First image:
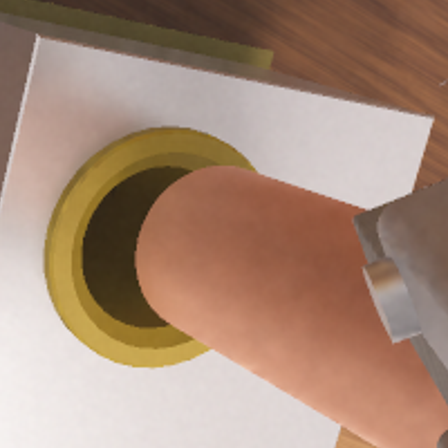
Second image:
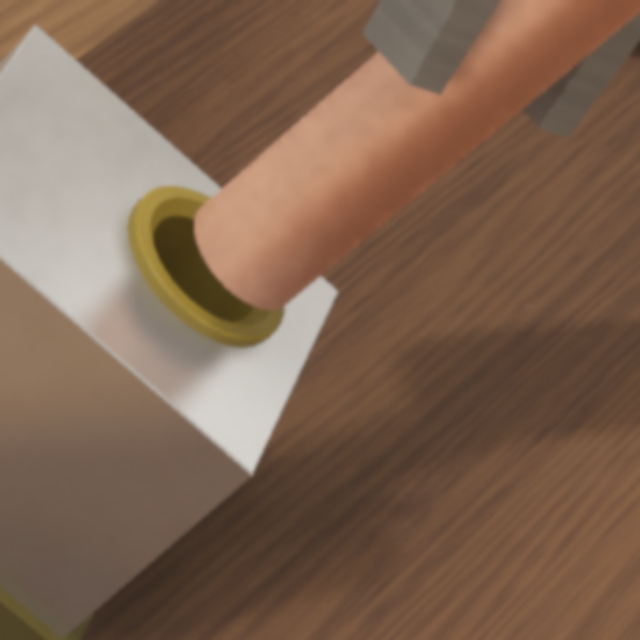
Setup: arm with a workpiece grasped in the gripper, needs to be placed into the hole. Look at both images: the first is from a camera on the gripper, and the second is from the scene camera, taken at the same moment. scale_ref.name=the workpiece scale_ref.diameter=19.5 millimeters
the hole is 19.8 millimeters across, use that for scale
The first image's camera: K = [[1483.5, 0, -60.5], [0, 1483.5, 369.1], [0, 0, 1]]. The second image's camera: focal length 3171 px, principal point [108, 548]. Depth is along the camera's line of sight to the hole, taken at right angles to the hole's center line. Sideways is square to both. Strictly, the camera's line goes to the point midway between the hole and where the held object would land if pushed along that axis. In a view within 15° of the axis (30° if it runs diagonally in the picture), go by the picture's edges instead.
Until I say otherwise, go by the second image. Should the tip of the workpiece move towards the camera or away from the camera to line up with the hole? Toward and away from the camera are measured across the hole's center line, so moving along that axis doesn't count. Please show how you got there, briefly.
The second image: tip at [244, 255], hole at [212, 260]
The first image: tip at [214, 250], hole at [166, 252]
Let g be the gap along the axis, d the offset away from the second image's camera, and s the offset downward in the second image
s ≈ 2.7 mm
In the second image it looks 4.0 mm out along the axis: 0.84 g + 0.54 d = 4.0
In the first image it looks 4.6 mm out along the axis: 0.48 g - 0.87 d - 0.13 s = 4.6
Solving: g = 6.2 mm, d = -2.3 mm
Final answer: Away

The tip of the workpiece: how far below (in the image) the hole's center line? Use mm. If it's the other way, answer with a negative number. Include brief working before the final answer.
Tip at [244, 255], hole at [212, 260]
Gap along the axis ≈ 6.2 mm
Pushed straight in, it lands at [218, 279]
Its miss has a component of 17.7 px down in the image
Scale that way ≈ 6.57 px/mm
Offset = 17.7 / 6.57 = 2.7 mm
Final answer: 2.7

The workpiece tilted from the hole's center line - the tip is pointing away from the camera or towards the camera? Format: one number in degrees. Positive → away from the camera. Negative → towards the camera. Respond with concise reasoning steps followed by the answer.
Tip at [244, 255]
50 mm back along its center line: [473, 60]
If it were straight, that would be at [463, 50]
The difference has a component of 0.7 px away from the camera
At about 3.28 px/mm, that's 0.7 / 3.28 = 0.2 mm
Its back end leans asin(0.2 / 50) = 0° that way
Final answer: 0

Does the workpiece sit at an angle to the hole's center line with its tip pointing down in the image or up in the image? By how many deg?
Up, 2°
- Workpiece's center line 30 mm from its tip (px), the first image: [356, 315]
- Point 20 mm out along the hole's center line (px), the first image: [244, 299]
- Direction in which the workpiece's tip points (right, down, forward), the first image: [-0.28, -0.28, 0.92]
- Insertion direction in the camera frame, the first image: [-0.27, -0.32, 0.91]
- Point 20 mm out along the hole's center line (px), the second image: [295, 183]
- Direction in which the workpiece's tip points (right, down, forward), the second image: [-0.62, 0.50, 0.61]
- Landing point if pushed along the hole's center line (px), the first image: [191, 237]

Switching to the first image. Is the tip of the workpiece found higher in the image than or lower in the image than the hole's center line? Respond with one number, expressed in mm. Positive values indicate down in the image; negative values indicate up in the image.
-3.0

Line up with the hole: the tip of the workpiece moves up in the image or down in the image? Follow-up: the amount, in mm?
Down, 3.0 mm
